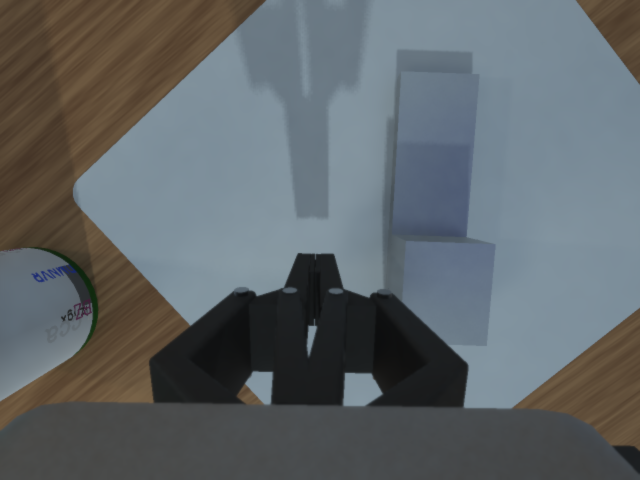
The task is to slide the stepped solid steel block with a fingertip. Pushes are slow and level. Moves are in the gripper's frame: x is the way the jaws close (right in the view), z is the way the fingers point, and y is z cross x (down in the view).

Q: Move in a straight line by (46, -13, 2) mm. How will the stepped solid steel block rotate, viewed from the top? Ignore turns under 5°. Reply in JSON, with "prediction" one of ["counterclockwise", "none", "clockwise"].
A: {"prediction": "none"}
